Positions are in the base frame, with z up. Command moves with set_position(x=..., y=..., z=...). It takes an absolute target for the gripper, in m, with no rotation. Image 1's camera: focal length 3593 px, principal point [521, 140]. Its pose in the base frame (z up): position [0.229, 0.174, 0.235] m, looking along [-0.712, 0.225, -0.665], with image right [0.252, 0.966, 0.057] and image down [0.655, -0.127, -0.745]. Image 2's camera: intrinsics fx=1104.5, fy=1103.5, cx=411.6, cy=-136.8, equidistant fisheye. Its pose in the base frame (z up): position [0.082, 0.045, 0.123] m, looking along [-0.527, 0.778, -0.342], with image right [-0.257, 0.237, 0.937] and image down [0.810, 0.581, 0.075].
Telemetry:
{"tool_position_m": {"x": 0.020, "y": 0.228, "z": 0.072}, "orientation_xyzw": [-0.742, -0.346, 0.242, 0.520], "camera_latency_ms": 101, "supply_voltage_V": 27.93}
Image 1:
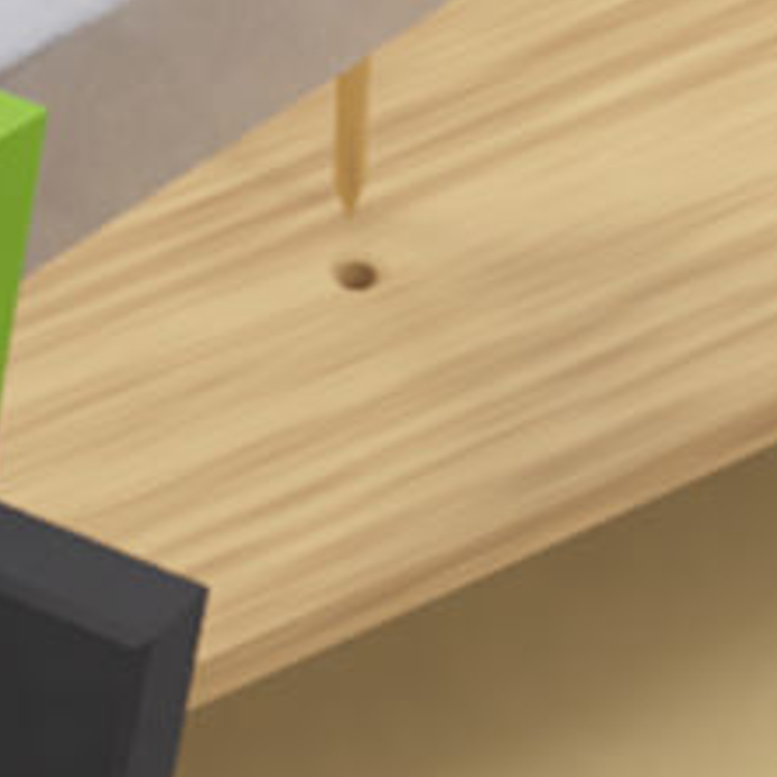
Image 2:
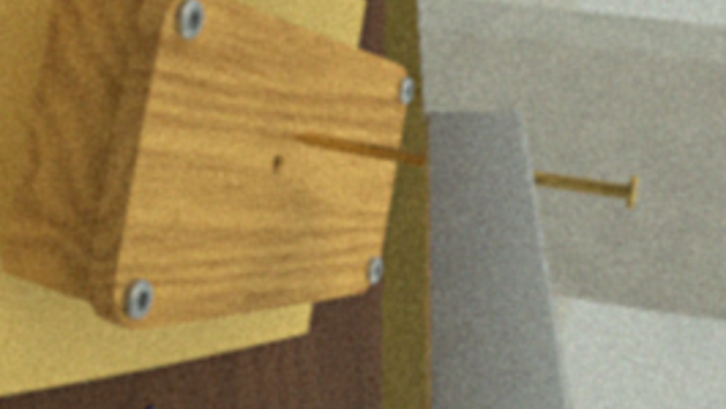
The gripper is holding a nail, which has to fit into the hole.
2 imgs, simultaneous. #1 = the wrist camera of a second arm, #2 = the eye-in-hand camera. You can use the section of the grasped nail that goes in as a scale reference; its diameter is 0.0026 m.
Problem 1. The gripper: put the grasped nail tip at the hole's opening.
set_position(x=0.026, y=0.227, z=0.072)
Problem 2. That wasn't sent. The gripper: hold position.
set_position(x=0.020, y=0.228, z=0.072)
